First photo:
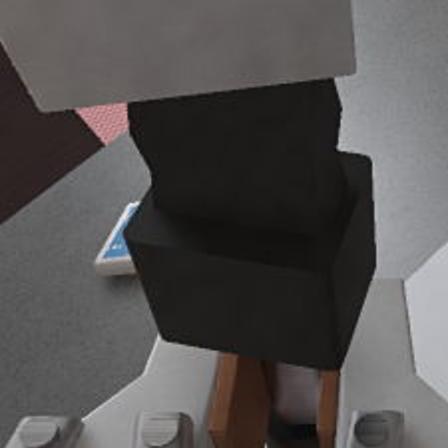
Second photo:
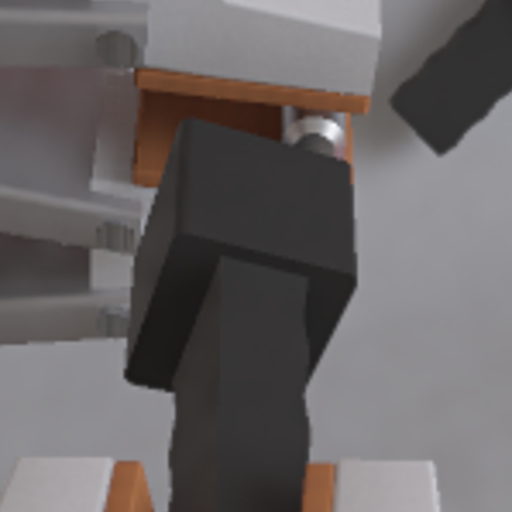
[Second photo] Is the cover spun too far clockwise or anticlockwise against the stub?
clockwise

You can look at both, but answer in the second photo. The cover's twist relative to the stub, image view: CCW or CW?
CW

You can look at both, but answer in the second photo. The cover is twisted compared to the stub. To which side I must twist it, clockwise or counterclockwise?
Counterclockwise

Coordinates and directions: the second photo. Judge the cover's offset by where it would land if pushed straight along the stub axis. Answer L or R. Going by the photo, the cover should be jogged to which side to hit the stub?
R

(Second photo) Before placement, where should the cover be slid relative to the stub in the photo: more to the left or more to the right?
It should be slid more to the right.
